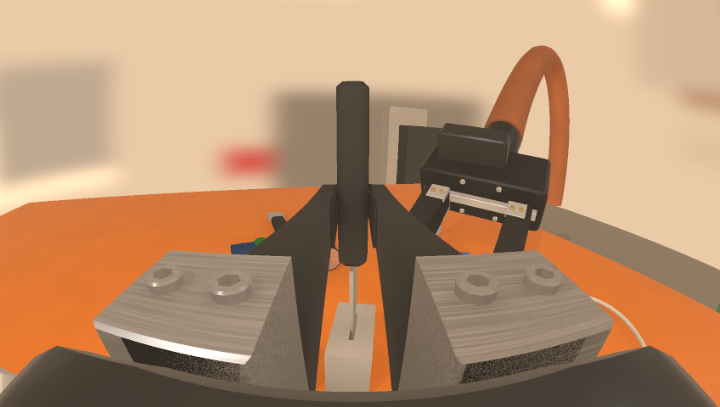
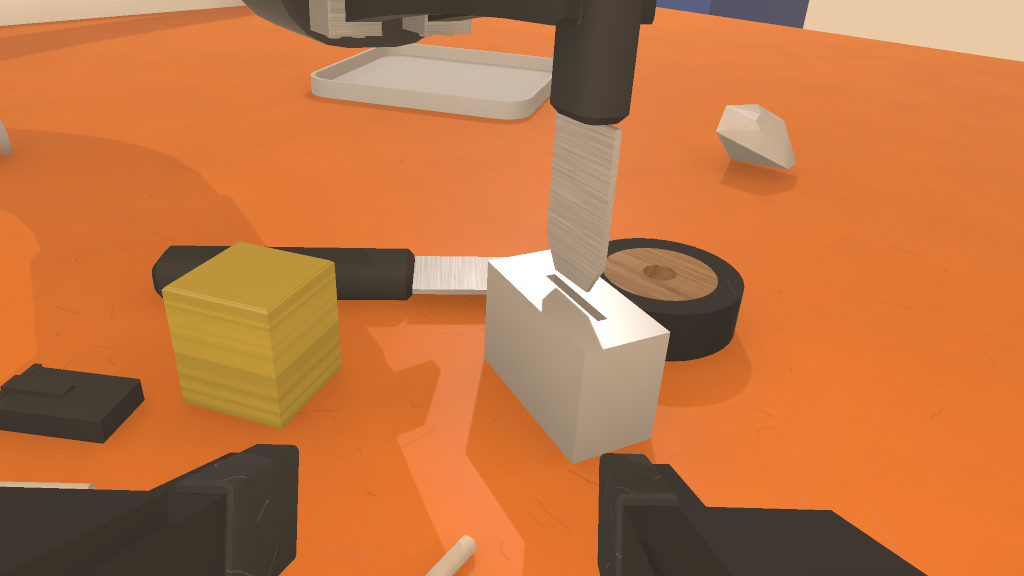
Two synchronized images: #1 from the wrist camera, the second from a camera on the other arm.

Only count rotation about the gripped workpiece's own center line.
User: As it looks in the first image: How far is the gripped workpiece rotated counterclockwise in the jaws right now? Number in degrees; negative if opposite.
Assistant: -5

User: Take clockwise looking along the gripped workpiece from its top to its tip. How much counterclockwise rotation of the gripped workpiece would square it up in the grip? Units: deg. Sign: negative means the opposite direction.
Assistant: 5
